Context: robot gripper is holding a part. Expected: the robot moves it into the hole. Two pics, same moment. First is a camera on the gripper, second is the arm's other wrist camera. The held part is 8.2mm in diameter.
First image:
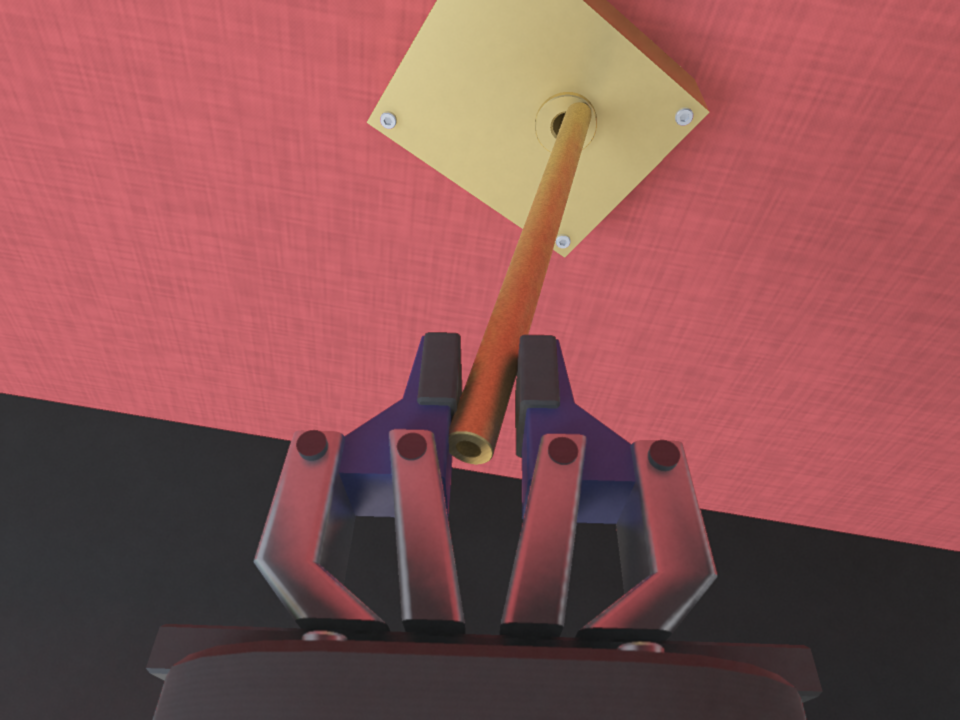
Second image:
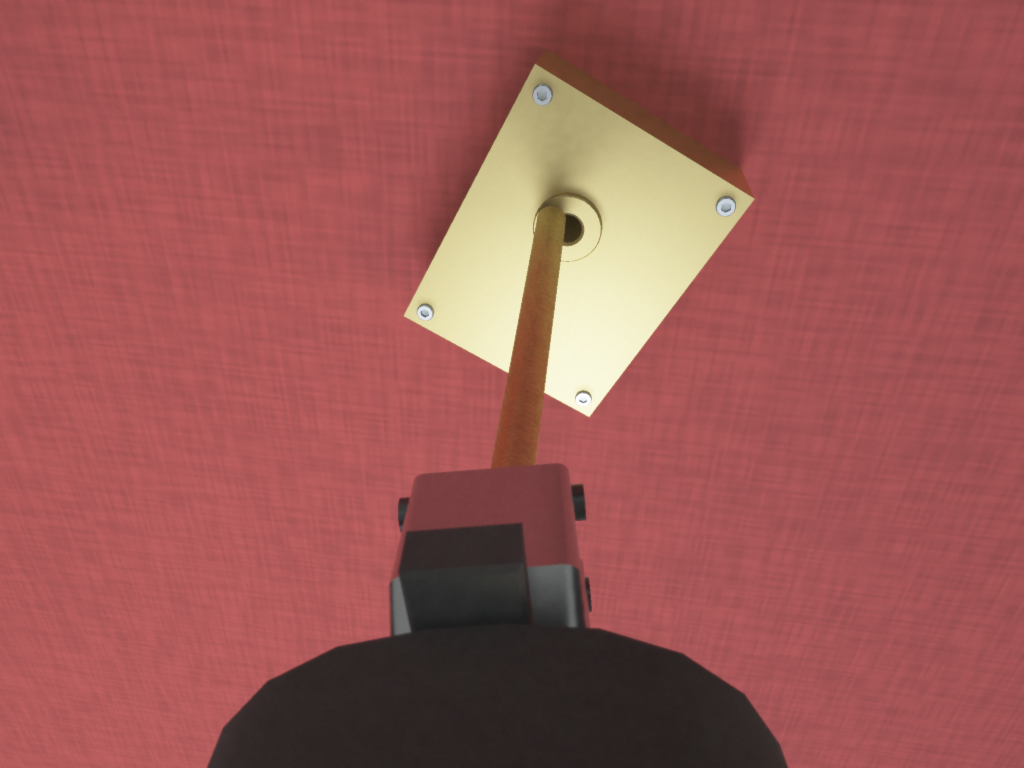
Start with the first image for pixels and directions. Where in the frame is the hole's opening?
(565, 126)
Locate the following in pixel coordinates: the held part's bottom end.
(578, 115)
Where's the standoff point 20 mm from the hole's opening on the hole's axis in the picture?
(566, 154)
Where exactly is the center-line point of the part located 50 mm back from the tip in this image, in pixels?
(553, 192)
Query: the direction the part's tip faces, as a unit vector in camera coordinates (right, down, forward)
[0.24, -0.68, 0.70]
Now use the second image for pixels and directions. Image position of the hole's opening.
(567, 229)
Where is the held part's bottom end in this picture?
(551, 219)
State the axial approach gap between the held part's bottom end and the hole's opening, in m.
0.0008 m
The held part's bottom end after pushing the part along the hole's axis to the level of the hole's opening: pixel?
(551, 218)
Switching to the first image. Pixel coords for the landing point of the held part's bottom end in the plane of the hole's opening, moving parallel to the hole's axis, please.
(578, 114)
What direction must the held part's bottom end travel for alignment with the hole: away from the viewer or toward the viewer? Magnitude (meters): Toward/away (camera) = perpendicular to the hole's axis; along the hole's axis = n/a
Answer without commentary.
away, 0.0035 m
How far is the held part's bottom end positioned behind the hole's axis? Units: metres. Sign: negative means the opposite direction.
-0.0035
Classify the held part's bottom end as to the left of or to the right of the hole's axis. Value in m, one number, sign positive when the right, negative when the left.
0.0042
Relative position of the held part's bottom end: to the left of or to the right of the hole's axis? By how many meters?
right, 0.0042 m
